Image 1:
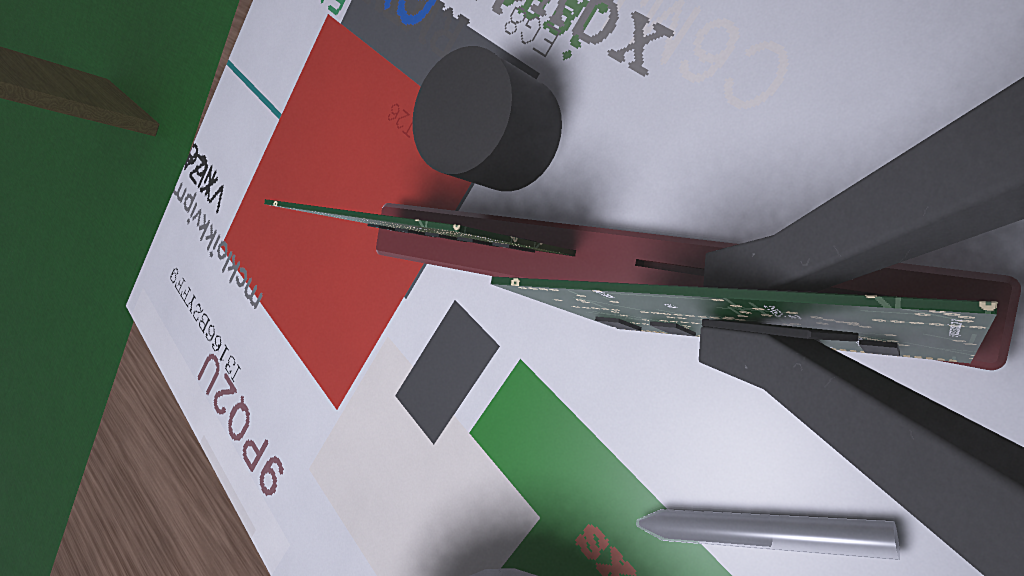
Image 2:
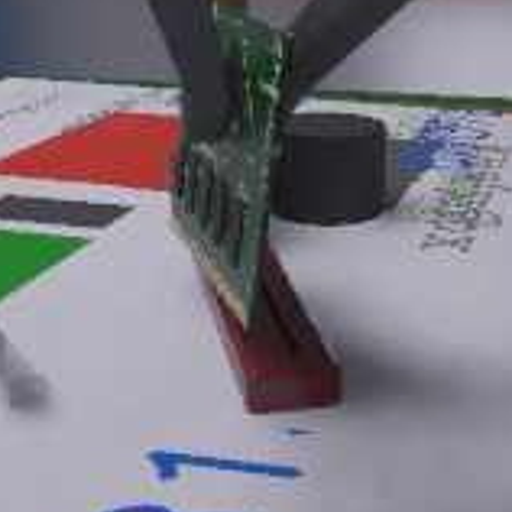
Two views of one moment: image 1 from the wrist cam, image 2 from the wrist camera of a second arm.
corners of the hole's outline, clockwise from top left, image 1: [640, 259], [969, 306], [967, 316], [639, 266]
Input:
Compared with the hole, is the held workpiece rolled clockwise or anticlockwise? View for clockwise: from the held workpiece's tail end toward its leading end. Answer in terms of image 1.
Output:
anticlockwise
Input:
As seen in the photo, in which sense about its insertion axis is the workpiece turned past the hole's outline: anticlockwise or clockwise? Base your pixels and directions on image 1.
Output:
anticlockwise
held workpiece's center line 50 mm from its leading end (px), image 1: [707, 303]
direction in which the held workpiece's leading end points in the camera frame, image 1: [0.55, 0.20, 0.81]
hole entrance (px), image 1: [780, 283]
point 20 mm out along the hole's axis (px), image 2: [263, 213]
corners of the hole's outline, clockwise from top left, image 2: [236, 243], [244, 243], [300, 353], [291, 354]
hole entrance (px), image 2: [264, 291]
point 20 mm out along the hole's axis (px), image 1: [762, 278]
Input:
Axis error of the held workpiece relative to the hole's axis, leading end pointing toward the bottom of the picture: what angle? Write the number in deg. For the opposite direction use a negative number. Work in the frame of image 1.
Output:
8.2
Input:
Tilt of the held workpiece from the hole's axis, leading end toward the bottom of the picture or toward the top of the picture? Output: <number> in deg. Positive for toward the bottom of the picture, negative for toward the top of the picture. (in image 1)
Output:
8.2
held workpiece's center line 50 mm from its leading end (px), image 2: [231, 63]
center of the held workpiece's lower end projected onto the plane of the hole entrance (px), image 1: [773, 340]
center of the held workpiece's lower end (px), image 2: [205, 270]
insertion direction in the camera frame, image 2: [-0.04, 0.95, 0.32]
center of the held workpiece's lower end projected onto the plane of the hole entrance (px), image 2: [206, 296]
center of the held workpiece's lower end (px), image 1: [767, 340]
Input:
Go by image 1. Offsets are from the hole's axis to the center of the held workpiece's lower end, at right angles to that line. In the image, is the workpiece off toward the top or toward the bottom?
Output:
Bottom
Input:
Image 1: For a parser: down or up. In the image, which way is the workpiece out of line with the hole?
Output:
down
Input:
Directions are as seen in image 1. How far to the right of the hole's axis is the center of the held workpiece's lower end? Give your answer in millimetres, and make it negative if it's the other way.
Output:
-2.0
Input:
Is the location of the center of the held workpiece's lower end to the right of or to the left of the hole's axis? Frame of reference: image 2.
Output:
left
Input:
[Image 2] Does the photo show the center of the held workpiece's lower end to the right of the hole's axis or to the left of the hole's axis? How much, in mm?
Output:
left, 14.0 mm
